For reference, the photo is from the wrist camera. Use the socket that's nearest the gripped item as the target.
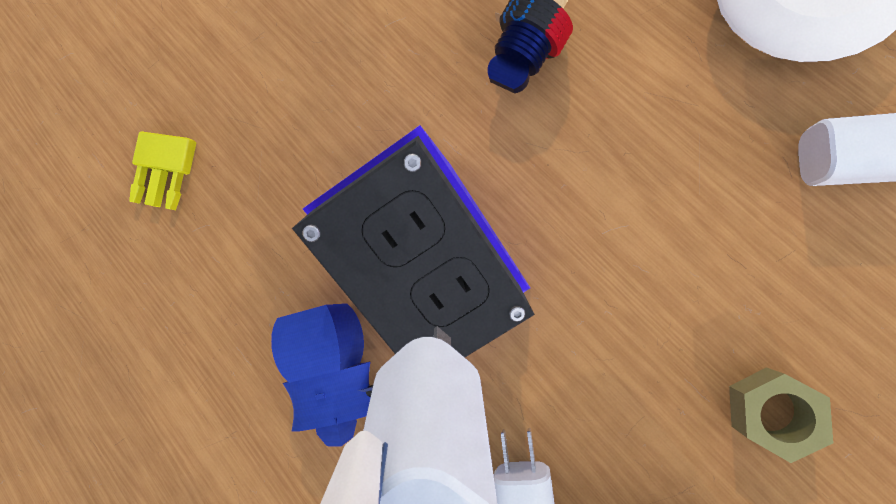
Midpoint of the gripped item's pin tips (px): (428, 344)
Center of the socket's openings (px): (449, 292)
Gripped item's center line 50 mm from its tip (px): (424, 464)
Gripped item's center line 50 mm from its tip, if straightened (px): (429, 455)
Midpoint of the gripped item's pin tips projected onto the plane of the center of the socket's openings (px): (428, 307)
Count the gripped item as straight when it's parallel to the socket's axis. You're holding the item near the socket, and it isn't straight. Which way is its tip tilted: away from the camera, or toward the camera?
toward
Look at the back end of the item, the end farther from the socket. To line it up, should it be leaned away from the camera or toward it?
Toward it
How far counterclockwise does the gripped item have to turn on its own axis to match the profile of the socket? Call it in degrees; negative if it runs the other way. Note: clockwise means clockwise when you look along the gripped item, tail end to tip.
-11
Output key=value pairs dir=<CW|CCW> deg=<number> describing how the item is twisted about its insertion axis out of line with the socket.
dir=CCW deg=11
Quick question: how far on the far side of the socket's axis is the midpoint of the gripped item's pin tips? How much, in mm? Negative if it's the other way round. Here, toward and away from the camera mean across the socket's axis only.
6
